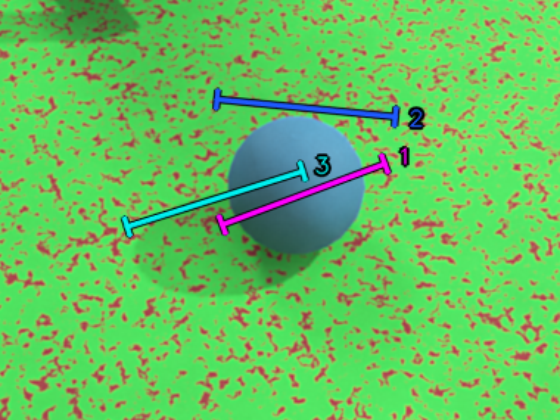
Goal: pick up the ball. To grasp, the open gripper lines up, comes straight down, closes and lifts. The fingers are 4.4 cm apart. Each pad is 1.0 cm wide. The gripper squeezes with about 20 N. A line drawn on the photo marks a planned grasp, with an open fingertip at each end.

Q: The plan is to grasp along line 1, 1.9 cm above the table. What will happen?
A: It's held firmly, and lifts cleanly.
